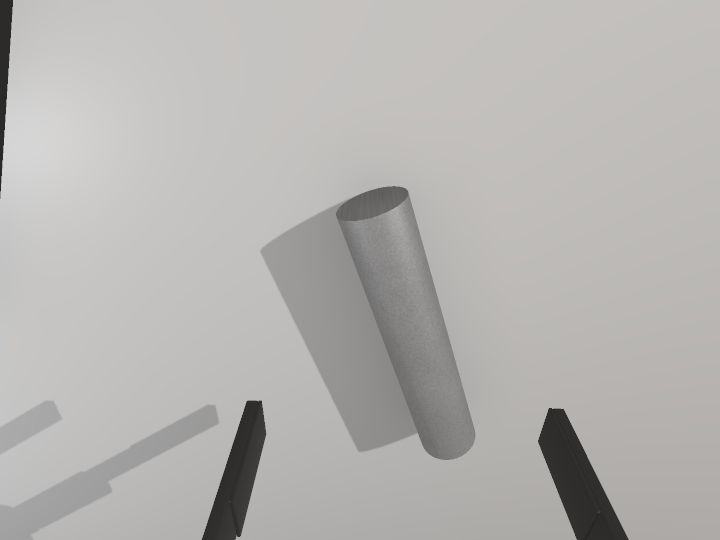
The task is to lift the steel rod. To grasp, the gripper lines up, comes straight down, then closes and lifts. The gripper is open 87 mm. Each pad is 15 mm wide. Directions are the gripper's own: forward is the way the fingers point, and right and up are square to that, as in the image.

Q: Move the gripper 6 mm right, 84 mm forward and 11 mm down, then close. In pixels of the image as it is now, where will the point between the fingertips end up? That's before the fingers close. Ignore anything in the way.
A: (402, 300)

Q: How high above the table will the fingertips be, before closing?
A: 11 mm

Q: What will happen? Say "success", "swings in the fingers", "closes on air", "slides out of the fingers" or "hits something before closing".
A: swings in the fingers

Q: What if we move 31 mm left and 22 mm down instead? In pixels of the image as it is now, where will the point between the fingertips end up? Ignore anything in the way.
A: (308, 462)

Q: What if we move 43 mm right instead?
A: (542, 424)

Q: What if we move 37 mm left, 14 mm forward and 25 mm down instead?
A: (295, 435)

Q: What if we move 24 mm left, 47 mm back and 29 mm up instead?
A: (301, 514)

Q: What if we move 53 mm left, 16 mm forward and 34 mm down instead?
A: (256, 444)

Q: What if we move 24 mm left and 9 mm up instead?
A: (324, 398)

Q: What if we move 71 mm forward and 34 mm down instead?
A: (388, 352)

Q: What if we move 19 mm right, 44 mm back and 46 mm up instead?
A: (550, 447)
